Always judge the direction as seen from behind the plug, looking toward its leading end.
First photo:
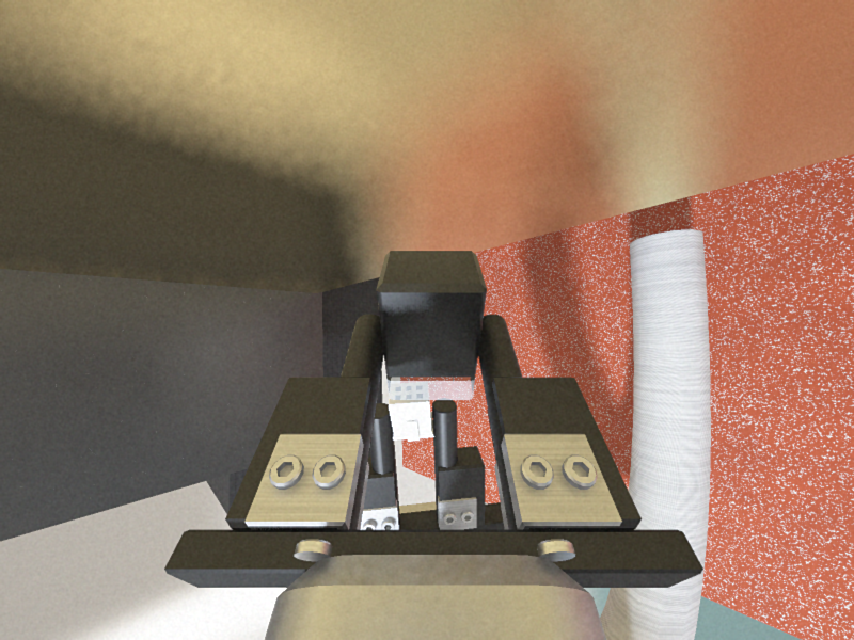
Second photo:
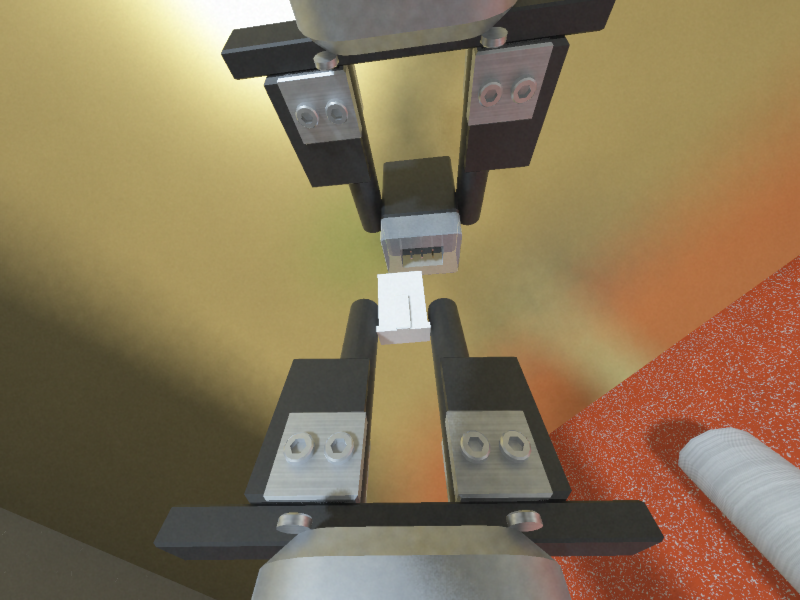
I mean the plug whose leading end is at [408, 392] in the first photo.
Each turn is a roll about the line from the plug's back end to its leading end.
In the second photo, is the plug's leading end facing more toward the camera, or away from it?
away
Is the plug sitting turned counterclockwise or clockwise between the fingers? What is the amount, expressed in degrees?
counterclockwise, 3°
